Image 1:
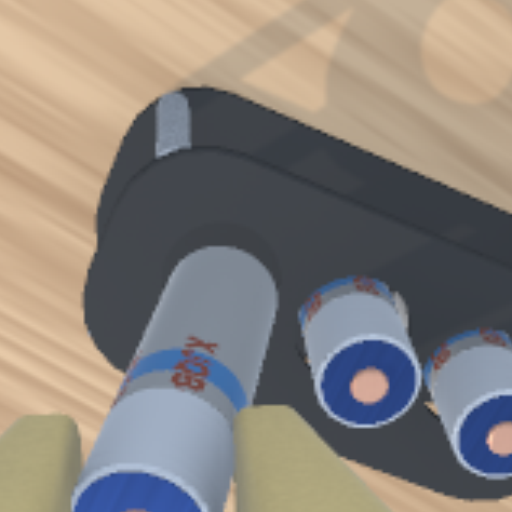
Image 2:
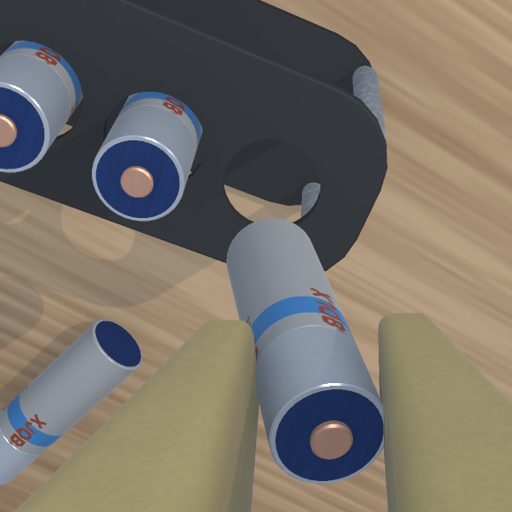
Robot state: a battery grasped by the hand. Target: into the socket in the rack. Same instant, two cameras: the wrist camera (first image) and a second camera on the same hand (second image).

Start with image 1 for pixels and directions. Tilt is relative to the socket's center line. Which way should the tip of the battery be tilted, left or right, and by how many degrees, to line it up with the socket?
Left, 11 degrees

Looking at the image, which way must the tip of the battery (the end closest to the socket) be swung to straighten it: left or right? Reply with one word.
left

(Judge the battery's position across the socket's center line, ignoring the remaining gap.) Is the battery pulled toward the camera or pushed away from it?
pulled

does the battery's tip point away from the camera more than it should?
no

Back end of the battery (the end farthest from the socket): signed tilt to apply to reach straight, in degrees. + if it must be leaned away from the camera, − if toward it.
-2°

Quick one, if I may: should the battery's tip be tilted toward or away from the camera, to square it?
Away
